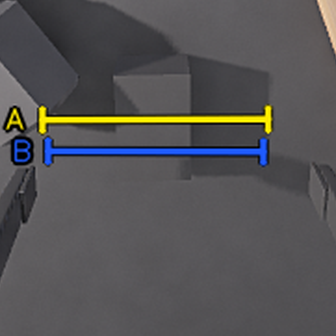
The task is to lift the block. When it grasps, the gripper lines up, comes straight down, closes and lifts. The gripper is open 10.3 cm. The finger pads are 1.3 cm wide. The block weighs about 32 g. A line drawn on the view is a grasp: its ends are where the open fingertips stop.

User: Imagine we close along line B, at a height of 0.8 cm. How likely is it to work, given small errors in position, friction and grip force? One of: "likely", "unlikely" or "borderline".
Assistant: likely
